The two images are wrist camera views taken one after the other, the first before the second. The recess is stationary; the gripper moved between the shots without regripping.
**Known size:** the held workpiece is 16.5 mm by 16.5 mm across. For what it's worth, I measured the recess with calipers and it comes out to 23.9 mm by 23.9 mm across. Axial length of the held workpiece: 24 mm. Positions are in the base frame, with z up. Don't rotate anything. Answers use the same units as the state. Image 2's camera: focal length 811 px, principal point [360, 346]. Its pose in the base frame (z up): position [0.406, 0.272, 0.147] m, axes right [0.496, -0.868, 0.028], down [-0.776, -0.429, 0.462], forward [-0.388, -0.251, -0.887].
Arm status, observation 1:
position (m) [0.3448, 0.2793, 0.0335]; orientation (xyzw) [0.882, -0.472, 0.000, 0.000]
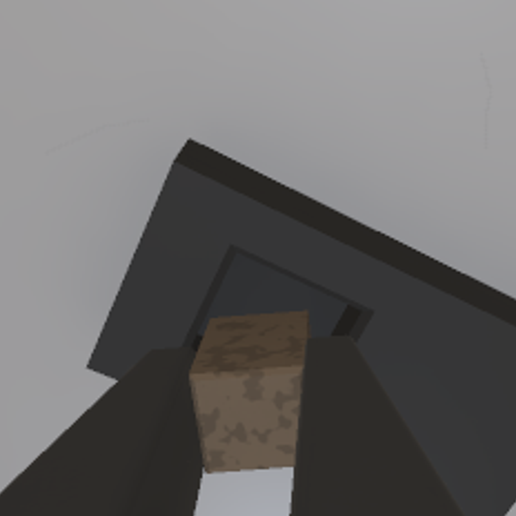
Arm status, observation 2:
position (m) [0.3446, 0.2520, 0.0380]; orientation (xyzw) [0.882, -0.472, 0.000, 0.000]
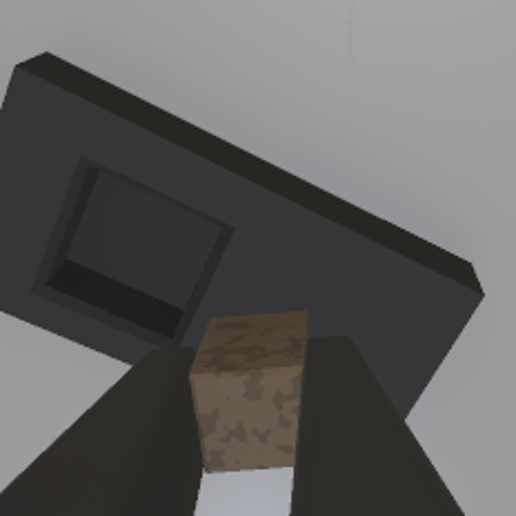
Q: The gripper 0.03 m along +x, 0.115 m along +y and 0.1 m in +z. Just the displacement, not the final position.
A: [0.0300, 0.1150, 0.1000]
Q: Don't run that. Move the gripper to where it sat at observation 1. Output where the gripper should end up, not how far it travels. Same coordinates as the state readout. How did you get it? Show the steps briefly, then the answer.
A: Now at [0.3446, 0.2520, 0.0380]
Move by [0.0002, 0.0273, -0.0045]
x: 0.3446 + 0.0002 = 0.3448
y: 0.2520 + 0.0273 = 0.2793
z: 0.0380 - 0.0045 = 0.0335
Answer: [0.3448, 0.2793, 0.0335]
